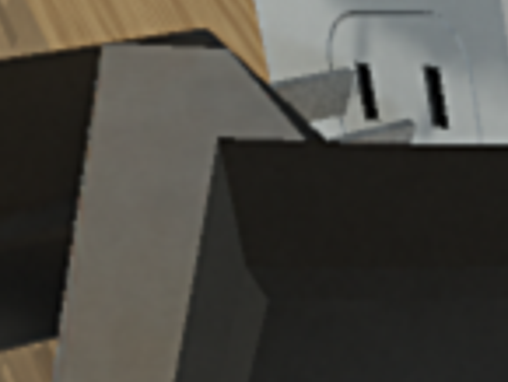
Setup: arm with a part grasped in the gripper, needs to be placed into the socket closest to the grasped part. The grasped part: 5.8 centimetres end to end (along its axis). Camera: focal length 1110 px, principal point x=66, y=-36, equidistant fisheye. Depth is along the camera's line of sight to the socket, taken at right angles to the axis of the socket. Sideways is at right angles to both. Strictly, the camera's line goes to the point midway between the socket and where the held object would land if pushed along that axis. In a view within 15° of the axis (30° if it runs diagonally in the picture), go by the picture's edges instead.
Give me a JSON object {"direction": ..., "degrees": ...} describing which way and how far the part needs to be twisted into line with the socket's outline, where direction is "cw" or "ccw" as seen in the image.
{"direction": "ccw", "degrees": 26}

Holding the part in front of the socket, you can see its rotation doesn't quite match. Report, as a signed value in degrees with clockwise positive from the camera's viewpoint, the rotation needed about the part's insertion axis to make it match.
-26 degrees

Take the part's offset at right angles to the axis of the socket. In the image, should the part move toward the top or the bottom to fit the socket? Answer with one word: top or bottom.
top

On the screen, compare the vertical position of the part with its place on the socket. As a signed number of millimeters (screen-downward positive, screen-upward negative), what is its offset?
+1.4 mm

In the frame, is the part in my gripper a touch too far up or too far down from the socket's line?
down

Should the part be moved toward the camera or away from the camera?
toward the camera

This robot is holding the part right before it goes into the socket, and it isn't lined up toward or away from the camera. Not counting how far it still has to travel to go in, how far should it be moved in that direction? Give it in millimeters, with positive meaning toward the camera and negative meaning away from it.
+3.0 mm

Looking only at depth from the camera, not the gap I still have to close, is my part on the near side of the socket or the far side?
It's on the far side.

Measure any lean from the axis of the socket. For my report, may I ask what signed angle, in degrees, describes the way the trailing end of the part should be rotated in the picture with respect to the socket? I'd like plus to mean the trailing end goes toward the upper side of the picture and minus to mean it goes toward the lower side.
-7°

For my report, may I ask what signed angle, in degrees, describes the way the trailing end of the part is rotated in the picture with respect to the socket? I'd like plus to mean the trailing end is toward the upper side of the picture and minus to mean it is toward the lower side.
+7°
